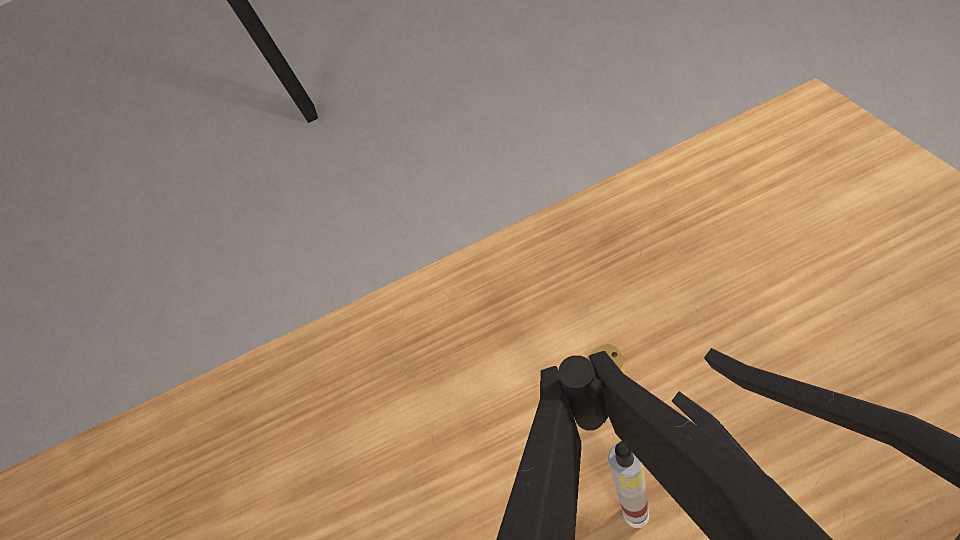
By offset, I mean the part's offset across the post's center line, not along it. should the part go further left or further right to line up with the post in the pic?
further right

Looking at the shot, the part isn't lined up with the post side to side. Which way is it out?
Left

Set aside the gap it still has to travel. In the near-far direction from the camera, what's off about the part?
It's too far from the camera.

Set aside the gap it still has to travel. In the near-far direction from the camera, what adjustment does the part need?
Move it nearer the camera.

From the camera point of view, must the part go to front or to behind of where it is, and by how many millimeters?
To front, 4.1 mm
